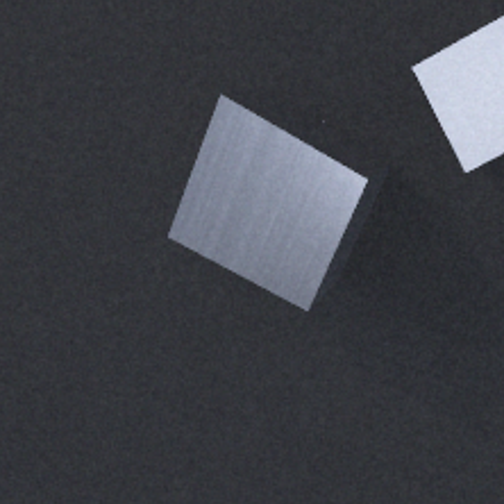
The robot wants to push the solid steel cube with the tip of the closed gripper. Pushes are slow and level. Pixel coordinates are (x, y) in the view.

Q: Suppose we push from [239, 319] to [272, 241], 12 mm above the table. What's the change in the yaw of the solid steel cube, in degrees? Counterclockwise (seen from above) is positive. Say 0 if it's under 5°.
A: 0
